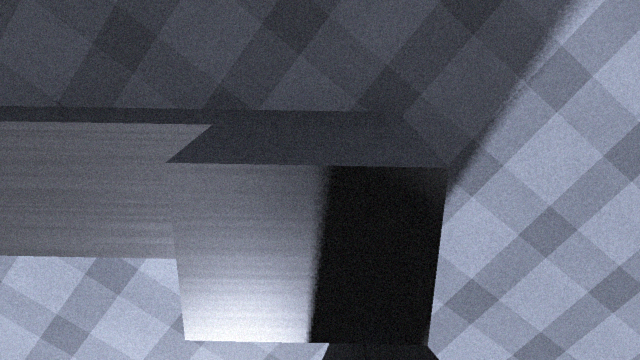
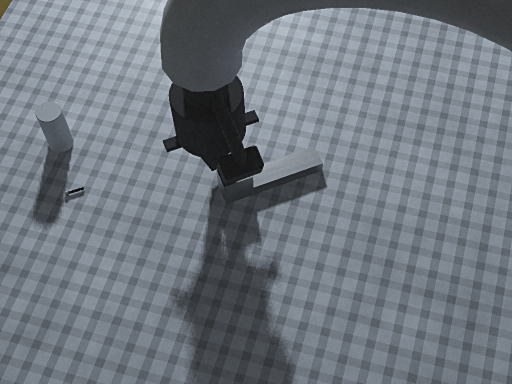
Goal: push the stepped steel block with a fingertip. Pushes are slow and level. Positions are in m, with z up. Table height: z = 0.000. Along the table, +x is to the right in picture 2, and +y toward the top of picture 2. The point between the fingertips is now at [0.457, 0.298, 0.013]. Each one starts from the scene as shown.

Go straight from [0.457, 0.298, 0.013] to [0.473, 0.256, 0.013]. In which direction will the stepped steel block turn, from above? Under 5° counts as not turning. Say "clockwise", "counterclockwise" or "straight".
counterclockwise

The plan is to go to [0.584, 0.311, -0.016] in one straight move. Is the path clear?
No.

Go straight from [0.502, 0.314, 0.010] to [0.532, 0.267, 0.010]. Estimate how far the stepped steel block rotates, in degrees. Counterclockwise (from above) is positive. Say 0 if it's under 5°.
-44

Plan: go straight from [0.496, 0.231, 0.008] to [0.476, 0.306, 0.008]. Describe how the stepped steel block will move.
It slides, and turns clockwise by about 45° (seen from above).

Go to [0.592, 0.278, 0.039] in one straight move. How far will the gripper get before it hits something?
About 0.019 m

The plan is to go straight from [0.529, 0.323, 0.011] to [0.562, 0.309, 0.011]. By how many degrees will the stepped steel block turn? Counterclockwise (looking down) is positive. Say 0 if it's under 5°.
-12

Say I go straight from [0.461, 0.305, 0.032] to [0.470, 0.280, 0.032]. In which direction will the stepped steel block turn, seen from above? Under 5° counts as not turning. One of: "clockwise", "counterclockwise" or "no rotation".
counterclockwise

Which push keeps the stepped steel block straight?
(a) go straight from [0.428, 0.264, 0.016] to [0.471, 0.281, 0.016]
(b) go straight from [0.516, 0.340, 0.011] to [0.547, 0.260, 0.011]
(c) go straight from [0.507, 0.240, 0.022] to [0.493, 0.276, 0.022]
(a)

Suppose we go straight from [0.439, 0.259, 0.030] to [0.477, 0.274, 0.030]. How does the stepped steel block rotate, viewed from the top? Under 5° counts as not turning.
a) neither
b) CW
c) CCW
a

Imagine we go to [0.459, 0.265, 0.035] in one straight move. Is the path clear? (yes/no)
no
